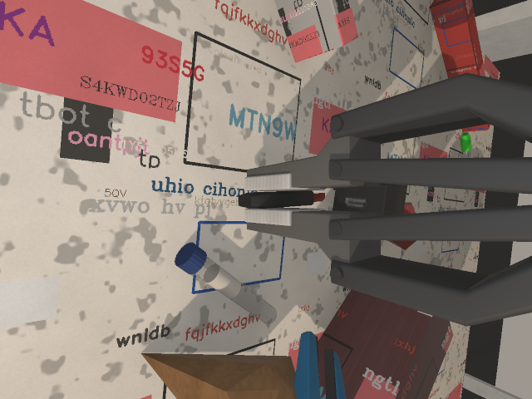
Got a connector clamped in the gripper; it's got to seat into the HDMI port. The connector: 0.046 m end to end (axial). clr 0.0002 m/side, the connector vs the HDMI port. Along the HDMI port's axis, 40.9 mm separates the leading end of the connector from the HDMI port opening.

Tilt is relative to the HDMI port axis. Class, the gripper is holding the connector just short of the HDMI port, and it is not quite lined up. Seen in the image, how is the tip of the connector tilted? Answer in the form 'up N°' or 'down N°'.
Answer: up 9.6°
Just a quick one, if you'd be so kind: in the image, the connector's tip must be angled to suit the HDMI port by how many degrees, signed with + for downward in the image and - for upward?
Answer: +9.6°
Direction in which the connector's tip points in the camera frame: [0.80, -0.04, 0.60]
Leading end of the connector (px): [315, 197]
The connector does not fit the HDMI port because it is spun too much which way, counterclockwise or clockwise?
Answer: counterclockwise
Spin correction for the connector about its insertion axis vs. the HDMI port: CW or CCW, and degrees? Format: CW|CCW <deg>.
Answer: CW 5.1
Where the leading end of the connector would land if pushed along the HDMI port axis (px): [357, 205]
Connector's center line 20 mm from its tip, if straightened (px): [290, 192]
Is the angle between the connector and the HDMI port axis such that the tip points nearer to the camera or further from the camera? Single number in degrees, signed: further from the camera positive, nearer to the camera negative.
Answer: -2.5
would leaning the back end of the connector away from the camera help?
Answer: no
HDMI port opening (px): [355, 202]
